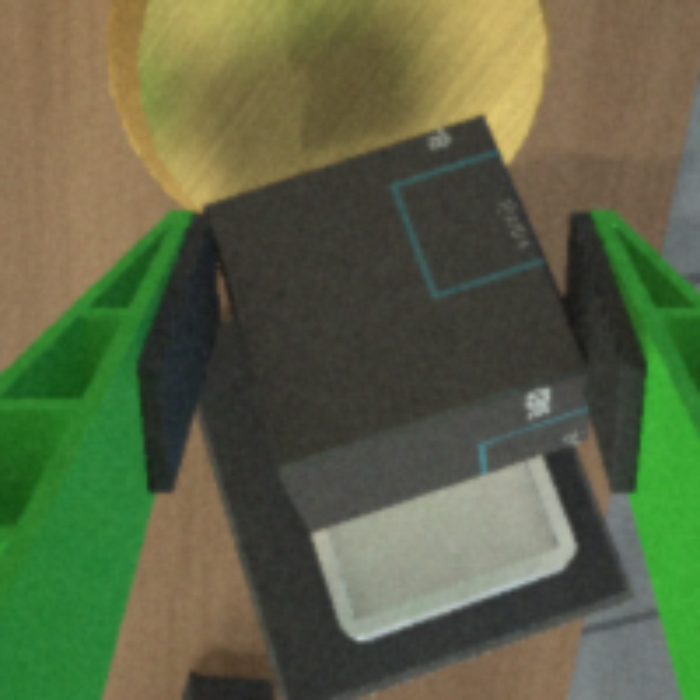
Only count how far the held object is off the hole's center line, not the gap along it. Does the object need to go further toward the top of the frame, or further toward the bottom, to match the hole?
Further toward the bottom
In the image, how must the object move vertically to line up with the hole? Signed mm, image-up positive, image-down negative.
-2.1 mm
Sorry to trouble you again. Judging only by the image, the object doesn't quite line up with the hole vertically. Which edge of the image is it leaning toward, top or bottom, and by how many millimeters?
Top, 2.1 mm
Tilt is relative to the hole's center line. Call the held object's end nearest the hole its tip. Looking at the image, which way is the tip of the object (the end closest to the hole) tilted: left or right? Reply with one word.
right
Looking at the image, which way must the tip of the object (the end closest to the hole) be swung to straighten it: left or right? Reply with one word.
left
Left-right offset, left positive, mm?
0.9 mm
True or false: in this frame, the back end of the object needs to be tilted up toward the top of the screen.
False
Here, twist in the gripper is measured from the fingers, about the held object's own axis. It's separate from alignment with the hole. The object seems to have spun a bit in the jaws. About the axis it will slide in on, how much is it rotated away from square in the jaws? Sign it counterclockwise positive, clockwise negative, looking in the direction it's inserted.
18°
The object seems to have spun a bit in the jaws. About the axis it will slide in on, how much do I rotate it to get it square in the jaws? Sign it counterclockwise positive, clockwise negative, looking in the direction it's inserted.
-18°
